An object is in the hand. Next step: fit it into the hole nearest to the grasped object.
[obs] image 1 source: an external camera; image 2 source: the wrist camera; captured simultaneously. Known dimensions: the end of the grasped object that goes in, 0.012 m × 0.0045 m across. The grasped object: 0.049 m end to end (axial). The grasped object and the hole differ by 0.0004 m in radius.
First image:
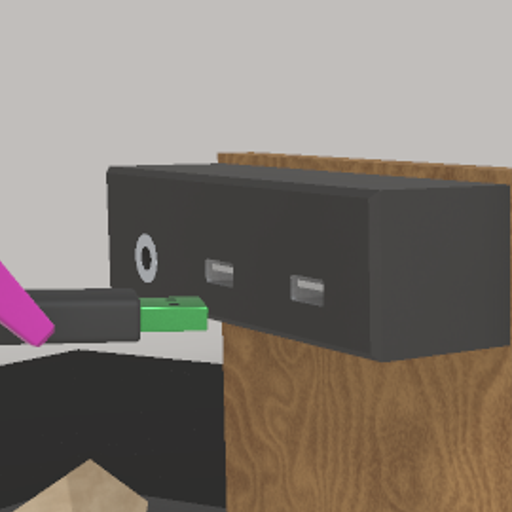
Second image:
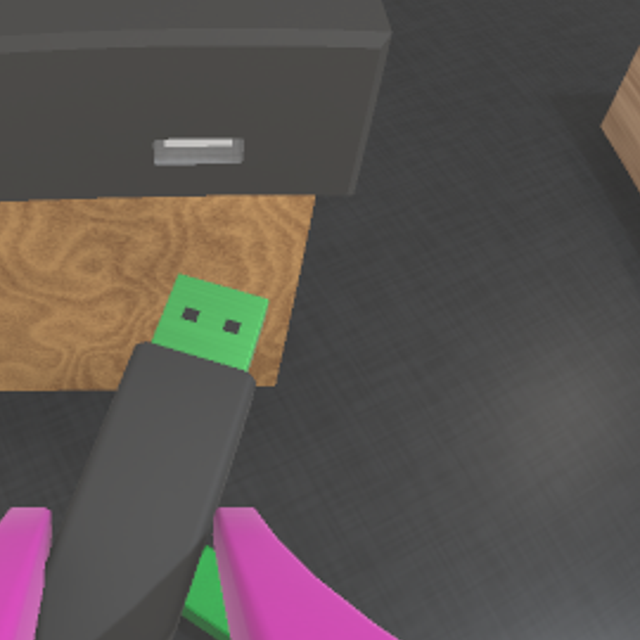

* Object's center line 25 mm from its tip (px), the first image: [62, 315]

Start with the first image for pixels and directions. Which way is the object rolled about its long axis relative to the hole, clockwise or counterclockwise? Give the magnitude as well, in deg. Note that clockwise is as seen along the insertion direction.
Clockwise, 2°
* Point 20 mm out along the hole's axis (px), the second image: [205, 265]
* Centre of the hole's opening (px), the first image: [306, 290]

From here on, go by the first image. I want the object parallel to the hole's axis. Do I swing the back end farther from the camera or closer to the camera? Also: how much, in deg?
Closer, 19°

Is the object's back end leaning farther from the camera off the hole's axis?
Yes
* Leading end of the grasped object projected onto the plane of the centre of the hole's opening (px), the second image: [212, 162]
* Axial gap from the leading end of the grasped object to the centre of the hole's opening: 23.1 mm
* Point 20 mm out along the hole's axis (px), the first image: [213, 298]
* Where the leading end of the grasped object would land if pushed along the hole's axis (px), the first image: [312, 302]
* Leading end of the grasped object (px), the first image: [204, 313]
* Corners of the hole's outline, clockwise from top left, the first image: [290, 274], [323, 280], [323, 306], [291, 299]
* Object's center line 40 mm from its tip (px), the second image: [115, 585]
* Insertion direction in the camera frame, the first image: [0.76, -0.08, 0.65]

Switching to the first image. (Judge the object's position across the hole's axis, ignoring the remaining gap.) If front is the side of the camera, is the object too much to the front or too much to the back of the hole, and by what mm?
Too much to the front, 1.7 mm.

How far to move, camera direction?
1.7 mm away from the camera.
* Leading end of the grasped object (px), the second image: [222, 295]
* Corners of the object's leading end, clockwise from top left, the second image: [178, 271], [270, 298], [265, 318], [176, 292]

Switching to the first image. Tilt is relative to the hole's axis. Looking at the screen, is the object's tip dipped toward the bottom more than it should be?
Yes

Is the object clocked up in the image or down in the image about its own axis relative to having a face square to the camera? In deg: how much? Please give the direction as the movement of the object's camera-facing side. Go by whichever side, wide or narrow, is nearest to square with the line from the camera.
Down, 10°
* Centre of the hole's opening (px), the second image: [198, 151]
